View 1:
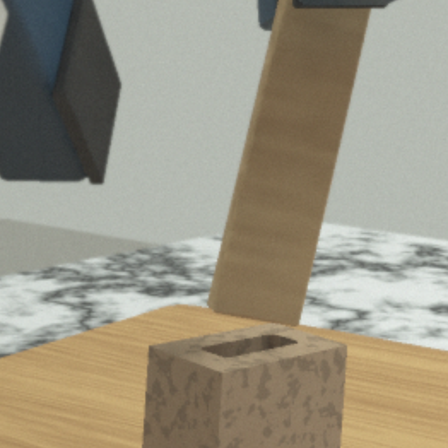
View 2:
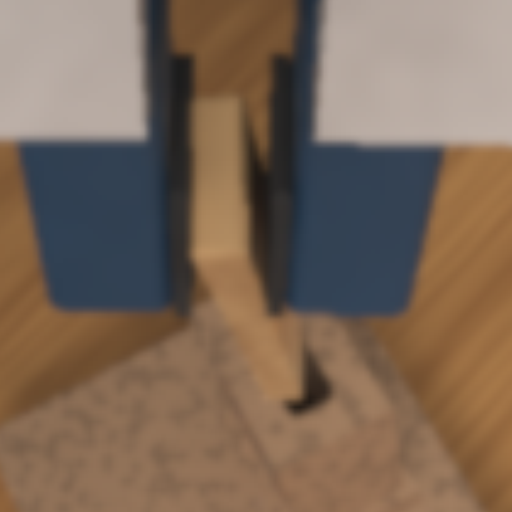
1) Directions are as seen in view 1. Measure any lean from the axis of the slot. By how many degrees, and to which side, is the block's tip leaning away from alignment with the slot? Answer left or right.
9.5 degrees, left
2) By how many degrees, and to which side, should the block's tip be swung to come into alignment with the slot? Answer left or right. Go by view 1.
9.5 degrees, right
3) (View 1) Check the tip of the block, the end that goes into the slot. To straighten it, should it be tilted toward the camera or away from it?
Away from it
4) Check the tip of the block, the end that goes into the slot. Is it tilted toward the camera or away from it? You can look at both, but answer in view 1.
Toward the camera
